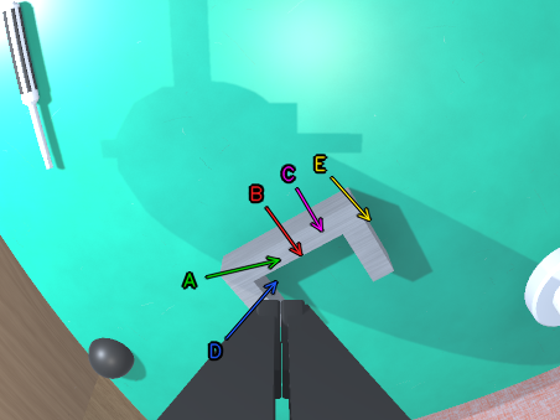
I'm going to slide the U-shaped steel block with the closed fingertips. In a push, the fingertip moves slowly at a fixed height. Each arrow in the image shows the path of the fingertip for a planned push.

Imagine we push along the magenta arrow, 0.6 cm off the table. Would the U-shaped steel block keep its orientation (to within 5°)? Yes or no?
No
